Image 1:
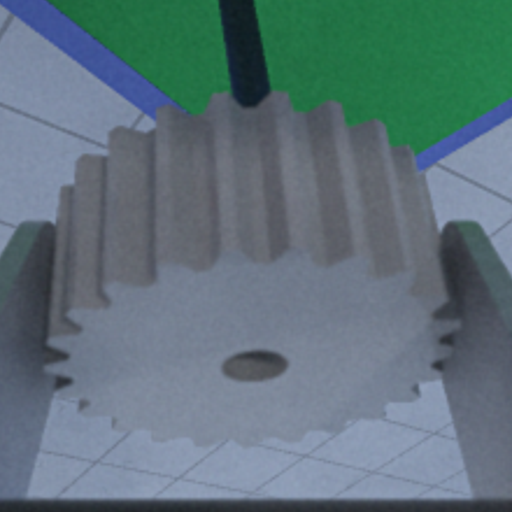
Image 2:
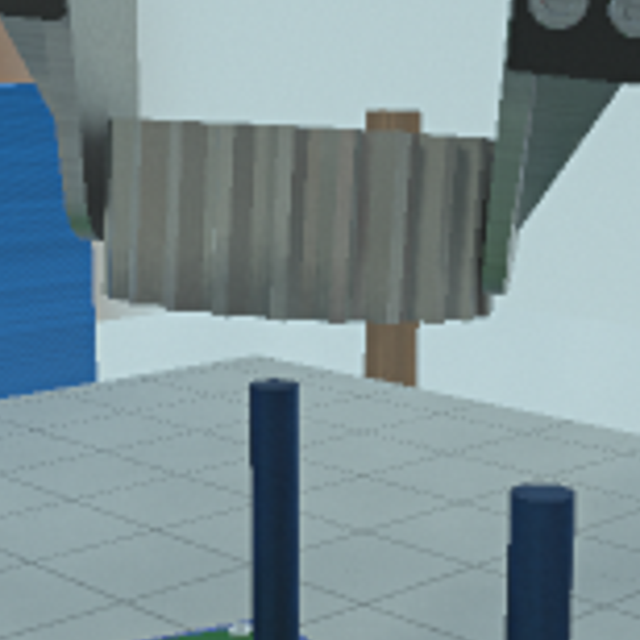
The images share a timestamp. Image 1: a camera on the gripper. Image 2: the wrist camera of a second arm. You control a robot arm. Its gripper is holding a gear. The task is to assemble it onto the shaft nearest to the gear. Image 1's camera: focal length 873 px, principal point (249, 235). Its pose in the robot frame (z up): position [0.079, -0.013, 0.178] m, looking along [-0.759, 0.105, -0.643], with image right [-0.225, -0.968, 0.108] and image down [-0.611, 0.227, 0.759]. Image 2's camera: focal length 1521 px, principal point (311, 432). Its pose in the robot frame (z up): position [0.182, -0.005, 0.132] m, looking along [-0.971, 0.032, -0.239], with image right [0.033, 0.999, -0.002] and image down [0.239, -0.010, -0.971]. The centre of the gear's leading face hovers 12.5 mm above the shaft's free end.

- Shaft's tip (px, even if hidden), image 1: (268, 193)
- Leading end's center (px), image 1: (243, 223)
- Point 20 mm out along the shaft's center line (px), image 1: (286, 301)
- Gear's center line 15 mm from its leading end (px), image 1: (251, 321)
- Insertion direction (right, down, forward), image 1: [-0.11, -0.76, 0.64]
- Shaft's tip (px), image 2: (274, 384)
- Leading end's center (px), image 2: (297, 301)
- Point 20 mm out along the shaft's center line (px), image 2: (272, 234)
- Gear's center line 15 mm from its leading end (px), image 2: (303, 181)
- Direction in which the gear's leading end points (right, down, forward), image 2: [-0.05, 0.98, 0.17]
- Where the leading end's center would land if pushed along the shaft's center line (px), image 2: (298, 398)
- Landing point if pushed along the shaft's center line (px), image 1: (234, 157)
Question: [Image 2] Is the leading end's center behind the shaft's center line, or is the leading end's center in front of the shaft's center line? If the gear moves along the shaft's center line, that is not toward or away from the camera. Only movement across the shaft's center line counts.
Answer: In front
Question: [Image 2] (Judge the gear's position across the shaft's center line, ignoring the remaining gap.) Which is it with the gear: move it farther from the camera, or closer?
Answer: Move it farther from the camera, 9.0 mm.
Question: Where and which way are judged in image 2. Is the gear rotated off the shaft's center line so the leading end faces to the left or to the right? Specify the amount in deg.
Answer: 3.2° left
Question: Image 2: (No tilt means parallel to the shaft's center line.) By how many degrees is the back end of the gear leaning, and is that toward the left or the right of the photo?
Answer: 3.2°, toward the right.
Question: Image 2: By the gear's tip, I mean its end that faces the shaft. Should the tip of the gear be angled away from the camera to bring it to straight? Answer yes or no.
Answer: yes
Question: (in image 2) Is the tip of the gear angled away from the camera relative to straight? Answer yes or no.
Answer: no
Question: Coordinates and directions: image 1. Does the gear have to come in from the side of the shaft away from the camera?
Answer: No
